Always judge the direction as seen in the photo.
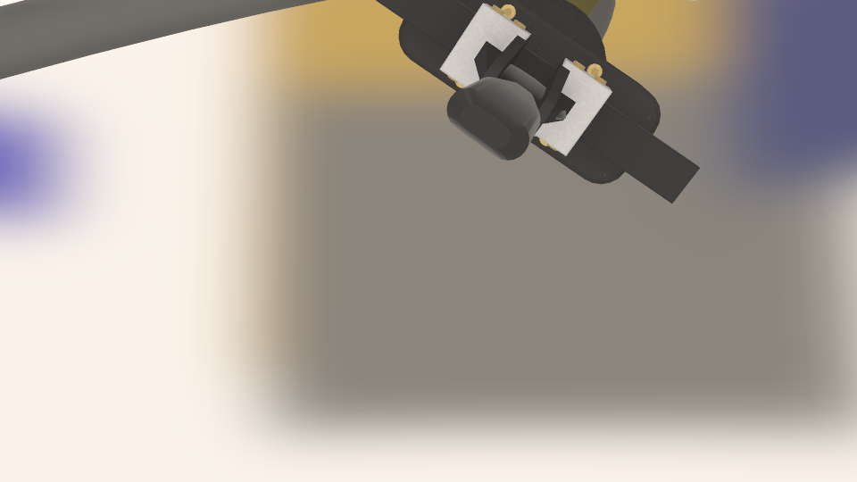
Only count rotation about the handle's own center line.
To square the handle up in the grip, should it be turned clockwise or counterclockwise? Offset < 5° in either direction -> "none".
none
